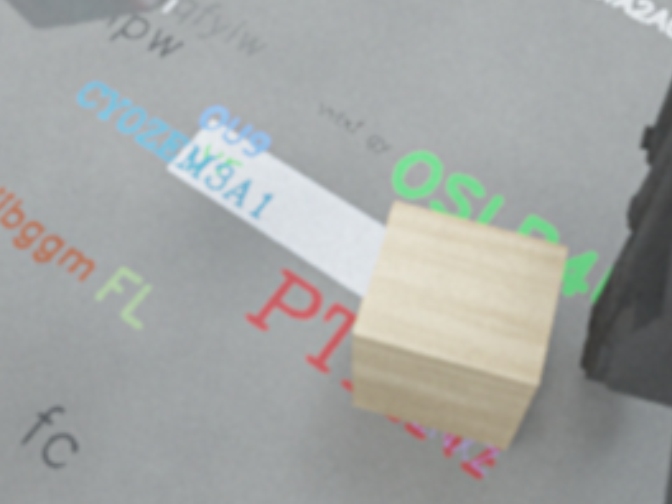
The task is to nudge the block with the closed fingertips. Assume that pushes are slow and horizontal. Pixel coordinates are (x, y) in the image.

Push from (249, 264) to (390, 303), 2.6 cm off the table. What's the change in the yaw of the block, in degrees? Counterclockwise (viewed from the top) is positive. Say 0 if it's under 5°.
0
